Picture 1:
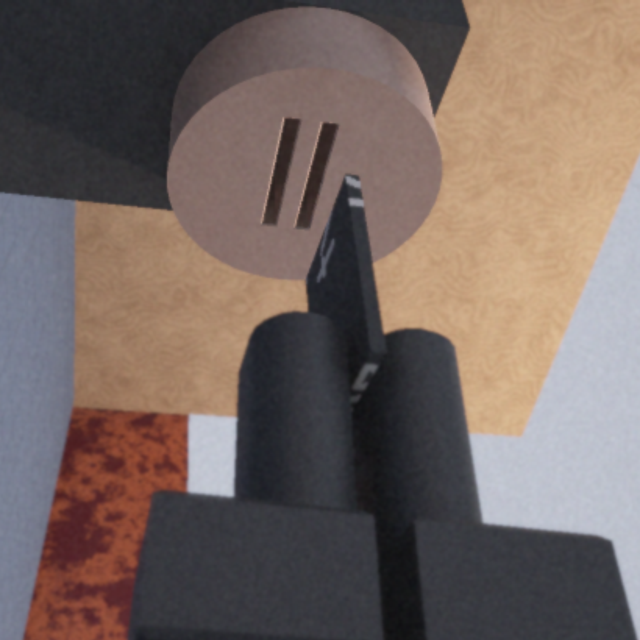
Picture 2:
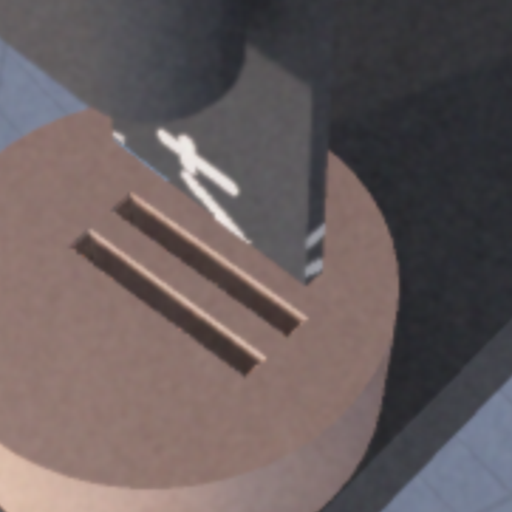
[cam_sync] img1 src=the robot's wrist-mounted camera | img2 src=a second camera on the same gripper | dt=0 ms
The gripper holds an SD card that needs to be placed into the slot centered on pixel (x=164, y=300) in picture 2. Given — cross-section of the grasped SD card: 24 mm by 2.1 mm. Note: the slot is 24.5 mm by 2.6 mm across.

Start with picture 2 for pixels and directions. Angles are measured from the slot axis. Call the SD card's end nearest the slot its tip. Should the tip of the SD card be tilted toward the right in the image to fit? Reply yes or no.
no
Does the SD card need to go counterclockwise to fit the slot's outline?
Yes
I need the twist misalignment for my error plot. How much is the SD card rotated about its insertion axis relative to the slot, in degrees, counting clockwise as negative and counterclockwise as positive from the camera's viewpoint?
-2.8°
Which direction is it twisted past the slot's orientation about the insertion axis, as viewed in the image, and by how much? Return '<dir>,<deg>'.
clockwise,2.8
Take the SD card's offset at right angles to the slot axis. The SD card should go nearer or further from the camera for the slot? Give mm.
Further, 4.9 mm.
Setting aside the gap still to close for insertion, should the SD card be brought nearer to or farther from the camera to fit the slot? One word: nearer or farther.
farther
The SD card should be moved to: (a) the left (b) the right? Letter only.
a
